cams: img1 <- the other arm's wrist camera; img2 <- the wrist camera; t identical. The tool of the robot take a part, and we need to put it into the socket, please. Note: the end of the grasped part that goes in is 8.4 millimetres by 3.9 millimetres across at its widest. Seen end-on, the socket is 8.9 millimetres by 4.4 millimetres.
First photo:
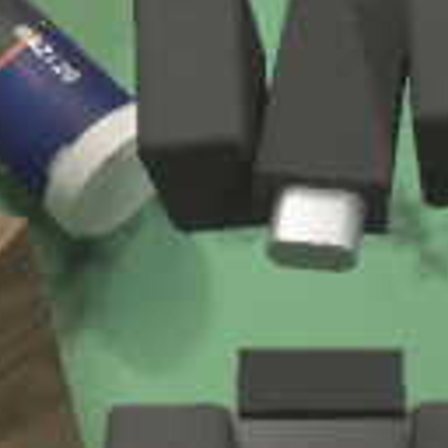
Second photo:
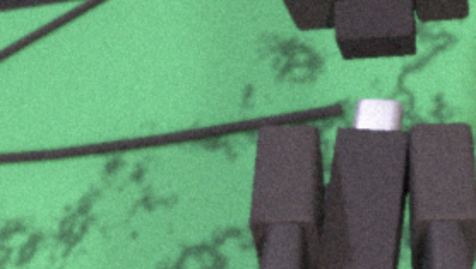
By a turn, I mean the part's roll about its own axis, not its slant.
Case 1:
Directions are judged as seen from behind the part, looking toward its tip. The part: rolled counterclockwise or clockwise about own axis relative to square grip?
counterclockwise
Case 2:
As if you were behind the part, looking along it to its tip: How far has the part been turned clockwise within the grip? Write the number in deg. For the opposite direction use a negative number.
-7
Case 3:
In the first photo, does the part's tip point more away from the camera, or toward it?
toward
